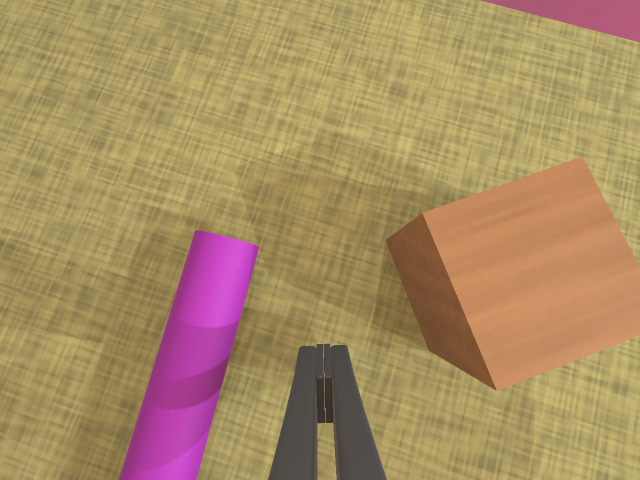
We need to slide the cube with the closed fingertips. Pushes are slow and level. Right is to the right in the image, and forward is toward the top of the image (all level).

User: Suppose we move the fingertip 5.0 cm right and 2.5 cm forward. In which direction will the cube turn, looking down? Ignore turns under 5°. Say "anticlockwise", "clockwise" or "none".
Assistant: anticlockwise

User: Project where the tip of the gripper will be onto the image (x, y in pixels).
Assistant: (449, 299)

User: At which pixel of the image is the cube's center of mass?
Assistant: (491, 271)

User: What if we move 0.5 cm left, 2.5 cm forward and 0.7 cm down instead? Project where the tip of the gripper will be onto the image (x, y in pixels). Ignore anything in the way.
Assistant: (311, 296)

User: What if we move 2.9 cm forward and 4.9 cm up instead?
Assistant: (324, 288)
